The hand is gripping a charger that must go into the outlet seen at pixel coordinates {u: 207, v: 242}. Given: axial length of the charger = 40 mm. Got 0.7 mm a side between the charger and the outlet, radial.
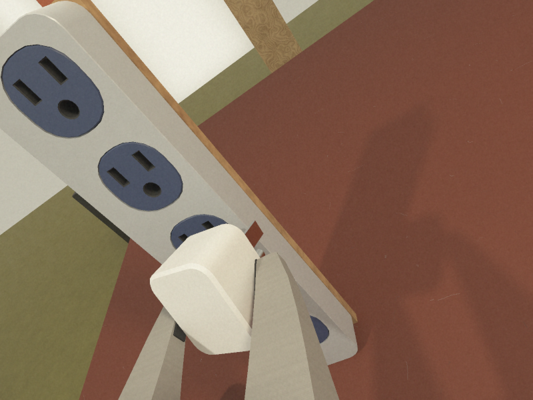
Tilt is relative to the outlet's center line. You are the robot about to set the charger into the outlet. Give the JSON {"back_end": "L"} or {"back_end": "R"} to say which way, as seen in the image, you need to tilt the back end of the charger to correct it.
{"back_end": "R"}
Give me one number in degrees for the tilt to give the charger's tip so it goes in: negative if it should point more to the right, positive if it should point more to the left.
+22°
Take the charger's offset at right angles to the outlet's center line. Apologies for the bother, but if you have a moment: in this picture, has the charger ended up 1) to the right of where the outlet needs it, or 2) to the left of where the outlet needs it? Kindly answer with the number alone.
1
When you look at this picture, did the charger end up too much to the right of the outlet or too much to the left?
right
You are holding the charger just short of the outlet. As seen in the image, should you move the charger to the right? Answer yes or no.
No
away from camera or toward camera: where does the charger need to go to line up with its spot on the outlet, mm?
away from camera, 10.7 mm
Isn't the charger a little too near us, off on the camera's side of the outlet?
Yes
